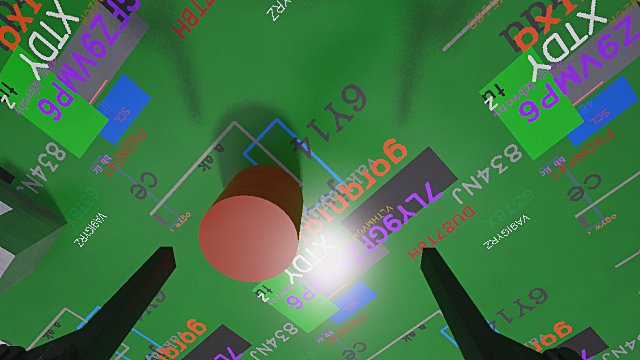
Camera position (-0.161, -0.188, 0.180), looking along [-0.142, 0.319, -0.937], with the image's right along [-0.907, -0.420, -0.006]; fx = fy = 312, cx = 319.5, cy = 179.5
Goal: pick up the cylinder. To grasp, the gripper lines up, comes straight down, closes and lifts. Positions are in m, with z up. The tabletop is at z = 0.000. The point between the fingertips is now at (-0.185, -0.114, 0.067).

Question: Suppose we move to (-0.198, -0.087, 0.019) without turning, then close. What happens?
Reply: A finger catches its edge, and pushes it aside.

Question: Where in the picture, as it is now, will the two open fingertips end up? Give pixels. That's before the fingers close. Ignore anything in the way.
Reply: (219, 253) and (393, 253)

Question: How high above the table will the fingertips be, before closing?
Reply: 0.019 m
